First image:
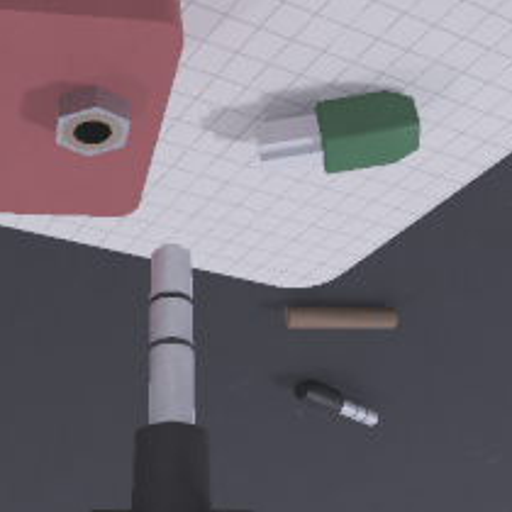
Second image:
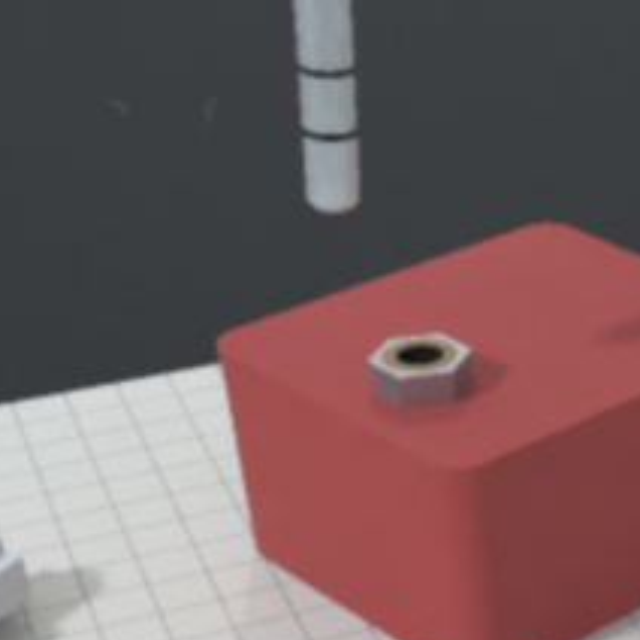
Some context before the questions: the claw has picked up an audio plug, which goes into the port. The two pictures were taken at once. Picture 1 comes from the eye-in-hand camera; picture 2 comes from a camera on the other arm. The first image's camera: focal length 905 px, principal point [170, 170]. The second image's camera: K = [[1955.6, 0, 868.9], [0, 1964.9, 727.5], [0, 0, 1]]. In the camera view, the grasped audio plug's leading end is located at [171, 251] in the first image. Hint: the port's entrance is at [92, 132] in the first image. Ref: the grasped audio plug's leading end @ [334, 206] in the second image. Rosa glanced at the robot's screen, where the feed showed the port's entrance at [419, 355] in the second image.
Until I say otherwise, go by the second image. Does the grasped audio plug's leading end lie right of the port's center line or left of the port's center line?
Left
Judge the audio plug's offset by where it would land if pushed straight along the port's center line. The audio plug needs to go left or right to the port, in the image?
Right
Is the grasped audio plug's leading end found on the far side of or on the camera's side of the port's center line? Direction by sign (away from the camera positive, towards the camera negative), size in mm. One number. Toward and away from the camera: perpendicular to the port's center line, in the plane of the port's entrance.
-8.3
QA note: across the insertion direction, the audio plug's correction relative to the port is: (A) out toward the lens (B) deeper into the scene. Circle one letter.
B
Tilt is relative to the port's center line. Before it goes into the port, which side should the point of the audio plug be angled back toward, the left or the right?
It should be angled back toward the right.
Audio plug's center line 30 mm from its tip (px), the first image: [171, 436]
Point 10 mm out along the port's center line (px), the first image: [94, 179]
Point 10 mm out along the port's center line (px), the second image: [411, 286]
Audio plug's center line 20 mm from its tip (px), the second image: [324, 41]
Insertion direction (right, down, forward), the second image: [-0.02, 0.81, 0.59]
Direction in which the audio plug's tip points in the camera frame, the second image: [-0.10, 0.83, 0.55]
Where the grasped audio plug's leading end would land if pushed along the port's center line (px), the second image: [360, 387]
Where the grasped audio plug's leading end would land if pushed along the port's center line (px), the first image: [160, 127]
